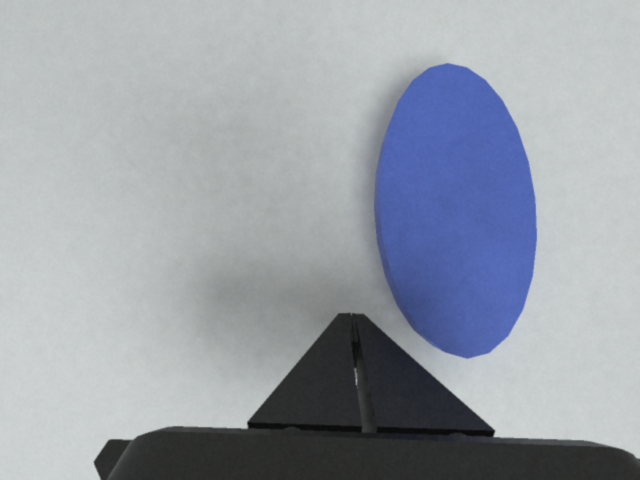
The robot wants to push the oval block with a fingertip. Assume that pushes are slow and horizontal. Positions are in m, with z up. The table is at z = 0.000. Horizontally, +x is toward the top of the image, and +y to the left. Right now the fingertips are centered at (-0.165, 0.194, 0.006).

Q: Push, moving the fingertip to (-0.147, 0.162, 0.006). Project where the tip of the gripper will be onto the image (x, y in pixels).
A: (422, 282)

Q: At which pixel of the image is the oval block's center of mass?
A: (449, 203)

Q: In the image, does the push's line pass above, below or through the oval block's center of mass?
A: Below it

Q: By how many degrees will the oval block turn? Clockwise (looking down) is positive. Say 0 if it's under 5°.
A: -10

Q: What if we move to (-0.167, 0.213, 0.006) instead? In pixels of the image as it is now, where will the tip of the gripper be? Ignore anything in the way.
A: (308, 329)

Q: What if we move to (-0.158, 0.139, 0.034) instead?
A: (519, 314)
